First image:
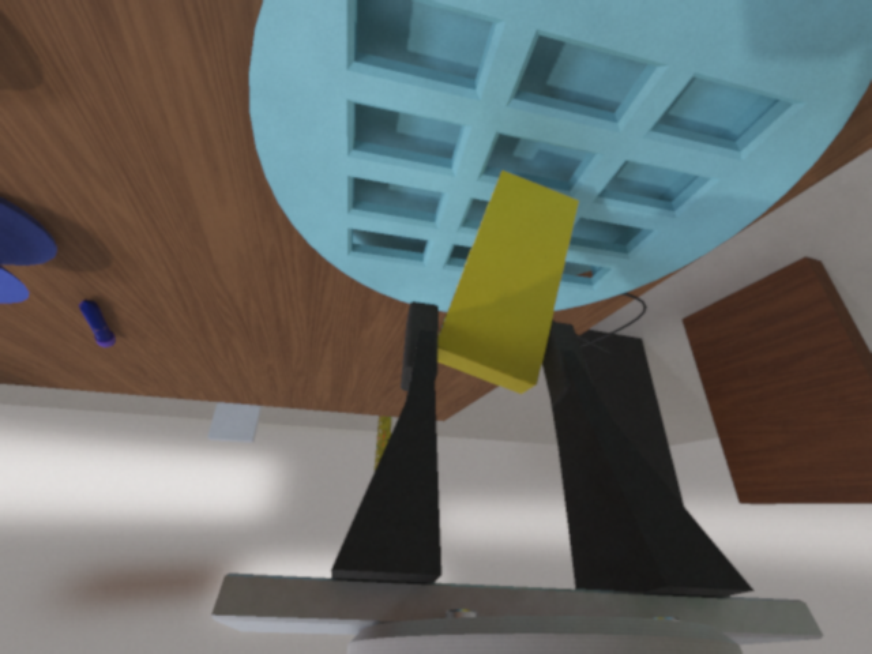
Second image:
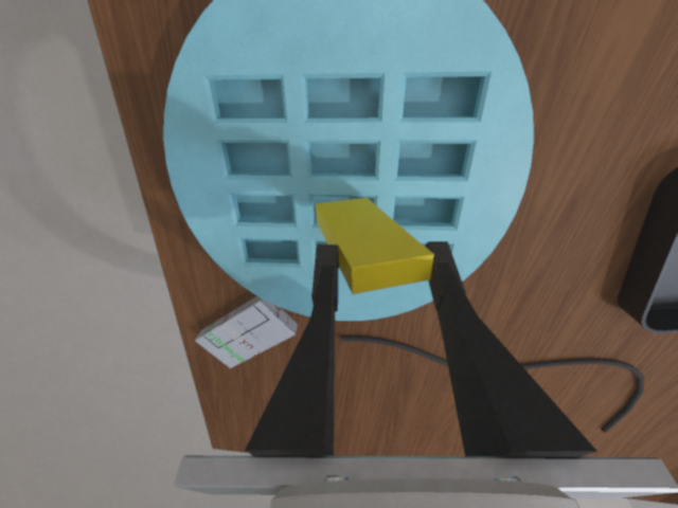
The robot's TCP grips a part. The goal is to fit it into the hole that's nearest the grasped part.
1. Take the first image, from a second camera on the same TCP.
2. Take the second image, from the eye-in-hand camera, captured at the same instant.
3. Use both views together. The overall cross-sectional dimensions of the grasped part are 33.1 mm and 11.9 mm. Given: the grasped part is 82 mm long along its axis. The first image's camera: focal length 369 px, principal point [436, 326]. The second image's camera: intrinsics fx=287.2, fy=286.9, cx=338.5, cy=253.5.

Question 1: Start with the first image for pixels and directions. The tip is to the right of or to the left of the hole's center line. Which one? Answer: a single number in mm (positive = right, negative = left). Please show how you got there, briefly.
Tip at [534, 195], hole at [538, 168]
Gap along the axis ≈ 9.5 mm
Pushed straight in, it lands at [532, 178]
Its miss has a component of 7.0 px left
Scale that way ≈ 2.53 px/mm
Offset = 7.0 / 2.53 = 2.8 mm
Answer: -2.8

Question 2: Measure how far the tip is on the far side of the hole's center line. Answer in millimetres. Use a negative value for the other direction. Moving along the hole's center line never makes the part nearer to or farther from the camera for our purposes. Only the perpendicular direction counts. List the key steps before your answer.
The first image: tip at [534, 195], hole at [538, 168]
The second image: tip at [341, 209], hole at [342, 212]
Let g be the gap along the axis, d the offset away from the first image's camera, and s the offset to the right in the first image
s ≈ -2.8 mm
In the first image it looks 9.9 mm out along the axis: 0.67 g + 0.74 d + 0.01 s = 9.9
In the second image it looks -1.4 mm out along the axis: 0.37 g - 0.71 d + 0.6 s = -1.4
Solving: g = 9.7 mm, d = 4.7 mm
Answer: +4.7

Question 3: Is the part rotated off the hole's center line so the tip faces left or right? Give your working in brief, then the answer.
Tip at [534, 195]
50 mm back along its center line: [505, 291]
If it were straight, that would be at [549, 299]
The difference has a component of 41.7 px left
At about 2.91 px/mm, that's 41.7 / 2.91 = 14.3 mm
Its back end leans asin(14.3 / 50) = 17° that way, so its tip points right
Answer: Right

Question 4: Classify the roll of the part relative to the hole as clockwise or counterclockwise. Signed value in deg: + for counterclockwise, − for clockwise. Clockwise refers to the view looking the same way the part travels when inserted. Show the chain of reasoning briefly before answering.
Across its tip, its midline runs from [498, 180] to [570, 209]
Matched to the hole, that would run from [499, 179] to [570, 210]
So it's rolled about 2° counterclockwise
Answer: +2

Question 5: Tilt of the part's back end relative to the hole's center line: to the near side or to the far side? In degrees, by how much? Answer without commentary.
7 degrees to the near side

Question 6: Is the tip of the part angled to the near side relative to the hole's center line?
No
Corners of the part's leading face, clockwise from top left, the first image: [503, 170], [577, 200], [564, 218], [494, 190]
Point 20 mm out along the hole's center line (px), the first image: [543, 204]
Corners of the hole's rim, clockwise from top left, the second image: [311, 197], [374, 198], [372, 226], [313, 225]
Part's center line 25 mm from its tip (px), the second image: [352, 223]
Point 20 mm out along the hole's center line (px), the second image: [340, 224]
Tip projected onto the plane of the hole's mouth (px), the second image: [342, 204]

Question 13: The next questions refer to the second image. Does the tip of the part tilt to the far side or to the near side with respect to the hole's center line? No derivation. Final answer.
Far side

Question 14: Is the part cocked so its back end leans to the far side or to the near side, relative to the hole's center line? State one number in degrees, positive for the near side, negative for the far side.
+6

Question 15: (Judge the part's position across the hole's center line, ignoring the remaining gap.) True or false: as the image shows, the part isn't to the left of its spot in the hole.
False

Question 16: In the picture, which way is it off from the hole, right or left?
left

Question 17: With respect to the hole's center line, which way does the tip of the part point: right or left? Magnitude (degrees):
17 degrees left

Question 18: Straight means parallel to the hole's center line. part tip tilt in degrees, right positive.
-17
